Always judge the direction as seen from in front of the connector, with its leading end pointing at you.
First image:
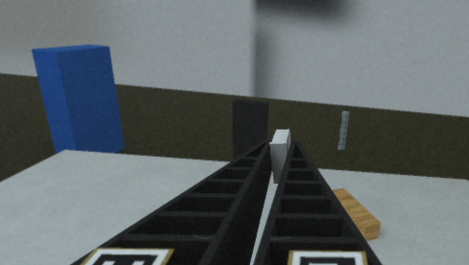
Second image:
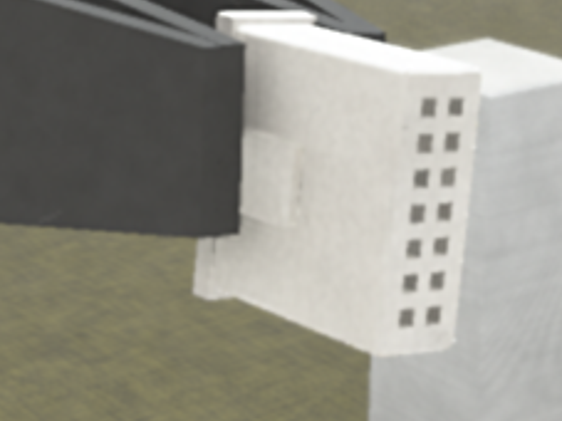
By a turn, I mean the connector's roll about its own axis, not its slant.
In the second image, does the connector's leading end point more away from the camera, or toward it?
Toward
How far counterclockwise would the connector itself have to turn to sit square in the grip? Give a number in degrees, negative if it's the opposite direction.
3
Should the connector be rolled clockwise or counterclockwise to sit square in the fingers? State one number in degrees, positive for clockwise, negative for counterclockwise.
-3
